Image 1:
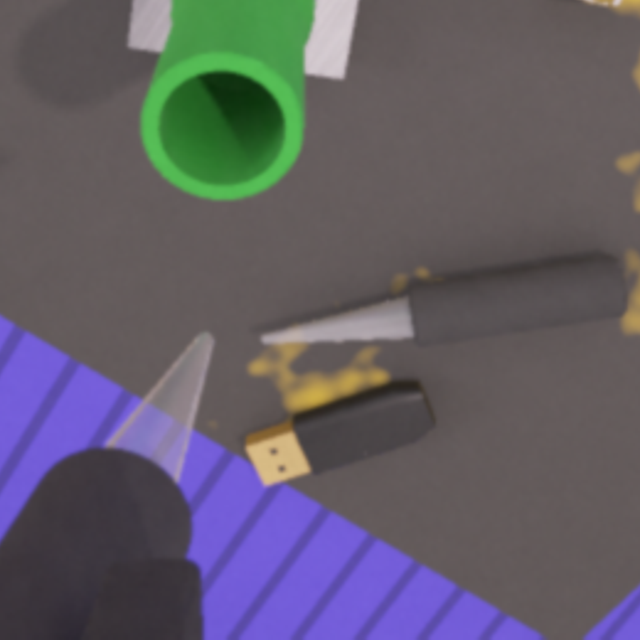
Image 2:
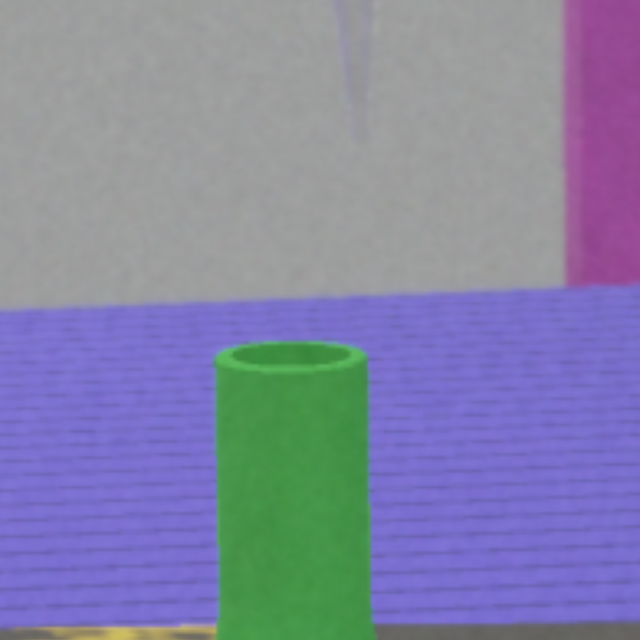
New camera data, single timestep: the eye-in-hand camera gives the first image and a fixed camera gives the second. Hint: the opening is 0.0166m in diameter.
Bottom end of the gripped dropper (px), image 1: (205, 340)
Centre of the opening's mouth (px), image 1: (222, 129)
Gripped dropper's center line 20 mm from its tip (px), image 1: (157, 433)
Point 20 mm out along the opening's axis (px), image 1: (209, 201)
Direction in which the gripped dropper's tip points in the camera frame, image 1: [0.06, -0.20, 0.98]
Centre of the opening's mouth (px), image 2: (290, 354)
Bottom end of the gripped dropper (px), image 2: (360, 141)
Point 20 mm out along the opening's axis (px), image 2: (288, 211)
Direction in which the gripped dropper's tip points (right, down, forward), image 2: [0.09, 0.94, 0.34]
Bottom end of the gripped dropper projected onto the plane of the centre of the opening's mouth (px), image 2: (362, 342)
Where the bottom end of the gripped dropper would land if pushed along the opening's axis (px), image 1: (224, 216)
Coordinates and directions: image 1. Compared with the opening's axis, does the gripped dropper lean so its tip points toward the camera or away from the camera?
Away
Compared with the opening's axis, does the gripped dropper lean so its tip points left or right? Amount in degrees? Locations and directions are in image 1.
9 degrees right
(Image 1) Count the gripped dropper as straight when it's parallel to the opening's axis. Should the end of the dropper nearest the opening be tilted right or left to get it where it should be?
left
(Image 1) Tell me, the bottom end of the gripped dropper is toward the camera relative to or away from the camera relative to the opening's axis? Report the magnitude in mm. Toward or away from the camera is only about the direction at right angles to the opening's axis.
13 mm away
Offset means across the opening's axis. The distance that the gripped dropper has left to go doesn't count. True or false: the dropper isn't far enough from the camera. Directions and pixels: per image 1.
False
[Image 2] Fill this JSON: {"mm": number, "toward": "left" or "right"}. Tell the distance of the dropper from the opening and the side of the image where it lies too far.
{"mm": 10, "toward": "right"}
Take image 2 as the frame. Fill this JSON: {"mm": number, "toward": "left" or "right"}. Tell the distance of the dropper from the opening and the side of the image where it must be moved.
{"mm": 10, "toward": "left"}
